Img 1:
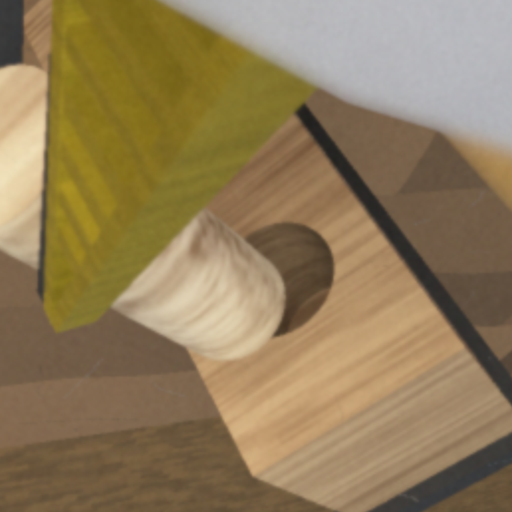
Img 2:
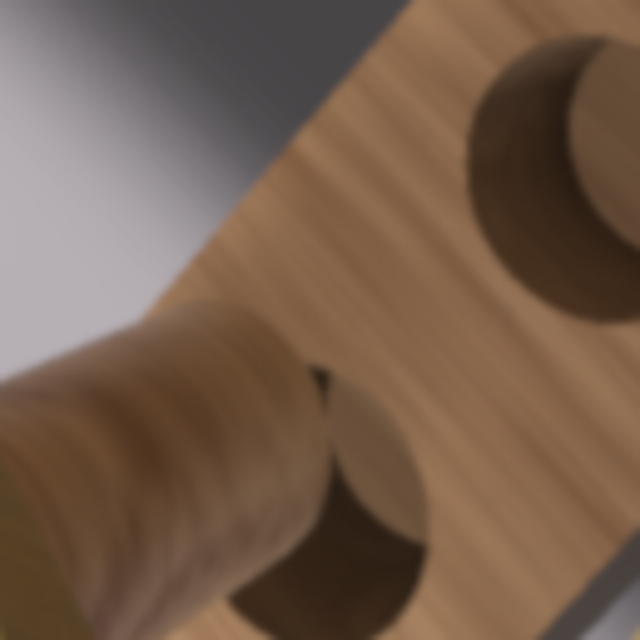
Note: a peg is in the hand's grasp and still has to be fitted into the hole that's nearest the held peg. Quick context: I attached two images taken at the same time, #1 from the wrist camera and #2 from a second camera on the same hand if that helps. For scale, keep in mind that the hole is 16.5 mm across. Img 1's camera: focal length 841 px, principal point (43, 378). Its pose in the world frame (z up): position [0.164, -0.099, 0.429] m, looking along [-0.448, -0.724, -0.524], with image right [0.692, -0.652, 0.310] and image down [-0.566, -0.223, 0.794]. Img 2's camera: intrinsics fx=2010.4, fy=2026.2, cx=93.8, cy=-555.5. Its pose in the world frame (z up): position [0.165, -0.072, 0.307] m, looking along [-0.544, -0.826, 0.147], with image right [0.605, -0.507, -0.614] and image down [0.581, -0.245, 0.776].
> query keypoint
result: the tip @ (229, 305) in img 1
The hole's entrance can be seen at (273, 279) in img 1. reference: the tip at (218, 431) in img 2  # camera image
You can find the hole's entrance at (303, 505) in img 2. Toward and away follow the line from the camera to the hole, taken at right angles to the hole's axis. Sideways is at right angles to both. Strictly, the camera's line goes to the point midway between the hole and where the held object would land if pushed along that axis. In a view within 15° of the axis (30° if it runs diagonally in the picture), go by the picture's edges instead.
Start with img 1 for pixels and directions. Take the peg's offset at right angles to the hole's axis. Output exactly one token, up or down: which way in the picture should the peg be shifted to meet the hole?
up

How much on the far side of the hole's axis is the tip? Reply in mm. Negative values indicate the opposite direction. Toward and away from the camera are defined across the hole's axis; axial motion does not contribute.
1.4

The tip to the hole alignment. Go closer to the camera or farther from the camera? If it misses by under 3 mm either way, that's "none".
none

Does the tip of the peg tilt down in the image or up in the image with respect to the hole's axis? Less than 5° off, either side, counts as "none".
none

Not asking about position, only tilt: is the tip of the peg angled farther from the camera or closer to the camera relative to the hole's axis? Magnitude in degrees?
3.4° farther

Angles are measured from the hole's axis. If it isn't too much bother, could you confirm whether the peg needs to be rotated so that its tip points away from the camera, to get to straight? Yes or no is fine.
No

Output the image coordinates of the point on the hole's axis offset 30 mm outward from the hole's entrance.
(162, 182)

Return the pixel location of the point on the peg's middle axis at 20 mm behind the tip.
(159, 258)

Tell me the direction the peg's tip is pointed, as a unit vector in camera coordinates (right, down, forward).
[0.59, 0.21, 0.78]

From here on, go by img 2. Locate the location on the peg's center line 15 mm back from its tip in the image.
(98, 498)

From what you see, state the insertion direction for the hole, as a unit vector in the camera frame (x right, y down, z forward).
[0.47, 0.21, 0.86]

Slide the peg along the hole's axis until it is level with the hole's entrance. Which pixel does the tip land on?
(230, 425)

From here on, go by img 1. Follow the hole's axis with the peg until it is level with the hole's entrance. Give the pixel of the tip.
(235, 309)

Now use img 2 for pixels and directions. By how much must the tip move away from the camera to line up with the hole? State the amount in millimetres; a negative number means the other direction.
-2.2
